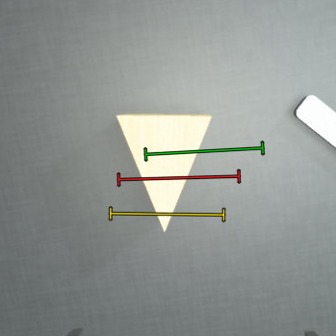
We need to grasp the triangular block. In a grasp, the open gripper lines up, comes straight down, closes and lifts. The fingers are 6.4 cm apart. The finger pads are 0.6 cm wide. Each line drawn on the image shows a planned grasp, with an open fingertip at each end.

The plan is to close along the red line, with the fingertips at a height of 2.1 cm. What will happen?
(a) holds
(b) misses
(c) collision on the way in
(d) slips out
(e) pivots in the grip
a
